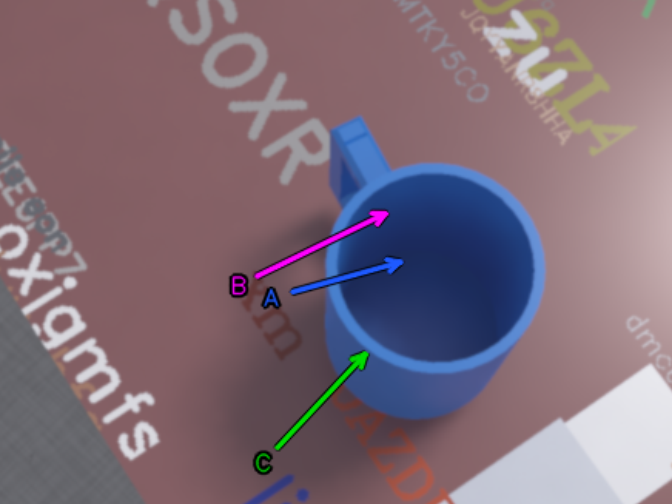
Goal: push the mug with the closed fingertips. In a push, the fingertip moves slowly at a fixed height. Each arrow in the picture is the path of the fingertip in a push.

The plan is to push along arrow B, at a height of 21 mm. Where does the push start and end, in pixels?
From (257, 276) to (385, 213)

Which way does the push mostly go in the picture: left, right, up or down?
right

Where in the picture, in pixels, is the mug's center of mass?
(414, 290)

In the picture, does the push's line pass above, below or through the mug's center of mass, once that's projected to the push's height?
Above it

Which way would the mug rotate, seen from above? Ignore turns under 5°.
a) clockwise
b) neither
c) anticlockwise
a
